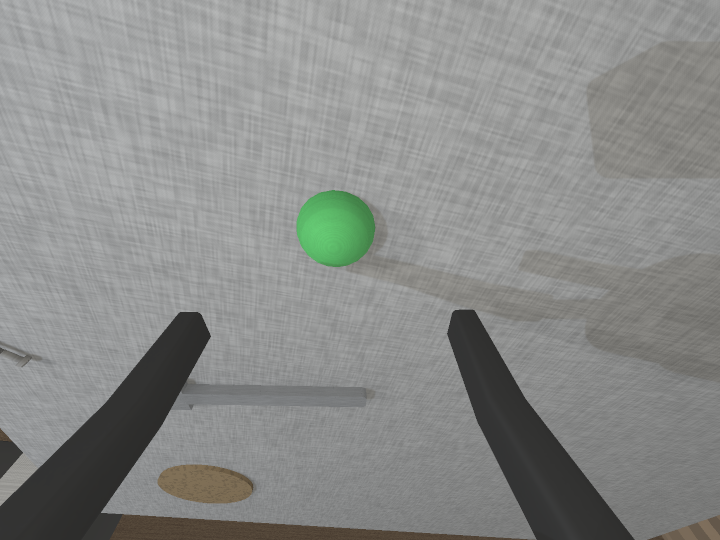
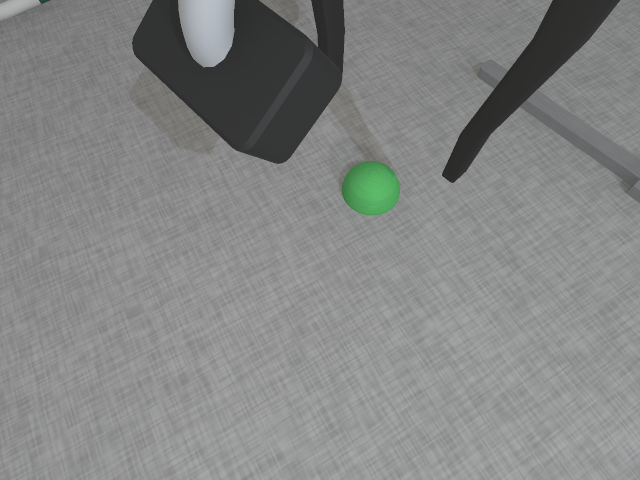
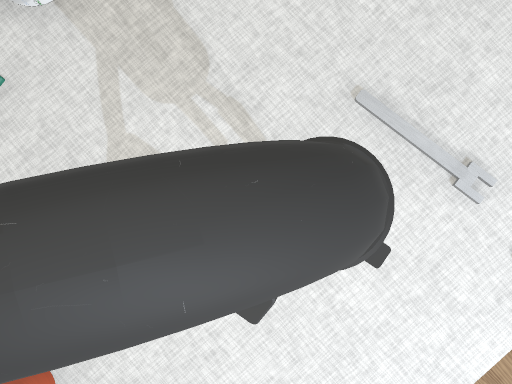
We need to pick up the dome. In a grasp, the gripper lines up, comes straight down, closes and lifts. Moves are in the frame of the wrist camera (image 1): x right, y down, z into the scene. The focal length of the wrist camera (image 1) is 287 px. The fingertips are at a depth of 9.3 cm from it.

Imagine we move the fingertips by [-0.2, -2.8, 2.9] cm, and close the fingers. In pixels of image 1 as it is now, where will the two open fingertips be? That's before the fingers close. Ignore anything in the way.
[239, 247] and [424, 245]

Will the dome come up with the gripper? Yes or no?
No
